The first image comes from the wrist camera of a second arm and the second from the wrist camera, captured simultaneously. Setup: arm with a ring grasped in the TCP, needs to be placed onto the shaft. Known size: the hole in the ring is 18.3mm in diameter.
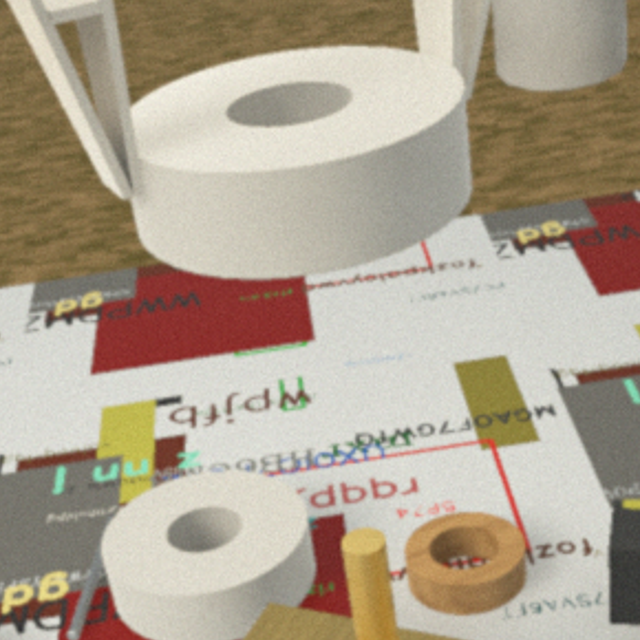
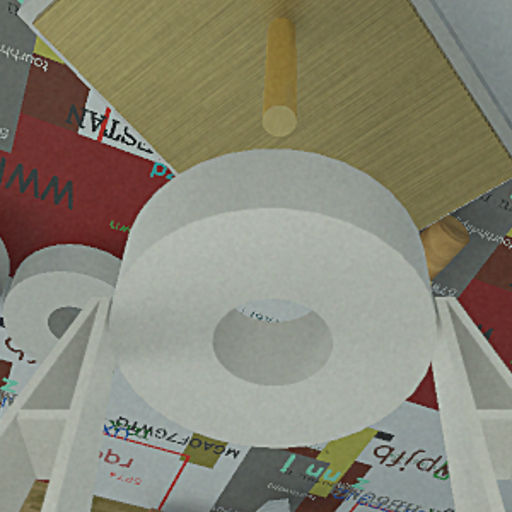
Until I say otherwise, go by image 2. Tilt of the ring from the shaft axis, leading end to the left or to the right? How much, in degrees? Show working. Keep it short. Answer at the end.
Leading end at (274, 280)
10 mm back along its center line: (273, 321)
If it were straight, that would be at (273, 321)
The difference has a component of 0.0 px to the right
At about 6.39 px/mm, that's 0.0 / 6.39 = 0.0 mm
Its rear end leans asin(0.0 / 10) = 0° that way
So: 0°
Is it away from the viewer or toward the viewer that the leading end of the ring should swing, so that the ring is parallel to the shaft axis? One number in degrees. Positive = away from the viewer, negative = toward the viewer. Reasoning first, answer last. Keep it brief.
If it were straight, the ring would be seen about 39° from end-on
It's seen about 39° from end-on
Its rear end leans 39 - 39 = 0°
So: 0
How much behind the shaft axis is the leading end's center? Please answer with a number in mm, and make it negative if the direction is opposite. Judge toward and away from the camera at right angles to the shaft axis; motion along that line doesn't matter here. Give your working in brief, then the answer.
Image 2: leading end at (274, 280), shaft at (279, 121)
Image 1: leading end at (304, 203), shaft at (363, 540)
Let g be the gap along the axis, d the offset away from image 2's camera, and s the offset to the right in image 2
s ≈ -0.1 mm
In image 2 it looks 25.3 mm out along the axis: 0.48 g + 0.88 d = 25.3
In image 1 it looks 50.5 mm out along the axis: 0.8 g - 0.55 d + 0.23 s = 50.5
Solving: g = 60.3 mm, d = -4.1 mm
So: -4.1
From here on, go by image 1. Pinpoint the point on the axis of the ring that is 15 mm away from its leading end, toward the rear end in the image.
(289, 105)
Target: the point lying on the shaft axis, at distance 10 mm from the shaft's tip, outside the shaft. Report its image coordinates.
(356, 492)
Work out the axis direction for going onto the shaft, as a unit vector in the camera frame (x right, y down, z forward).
[0.13, 0.82, 0.56]
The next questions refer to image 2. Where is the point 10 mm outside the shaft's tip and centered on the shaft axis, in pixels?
(278, 144)
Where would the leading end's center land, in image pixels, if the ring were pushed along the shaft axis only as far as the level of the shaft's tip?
(279, 104)
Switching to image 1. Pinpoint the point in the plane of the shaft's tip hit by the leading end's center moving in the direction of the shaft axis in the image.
(352, 529)
